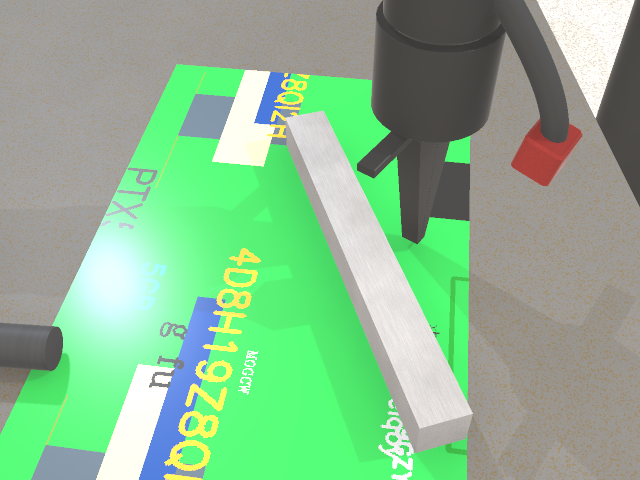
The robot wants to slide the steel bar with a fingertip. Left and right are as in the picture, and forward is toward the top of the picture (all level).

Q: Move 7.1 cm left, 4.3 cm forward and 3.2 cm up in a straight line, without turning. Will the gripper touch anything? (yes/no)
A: yes
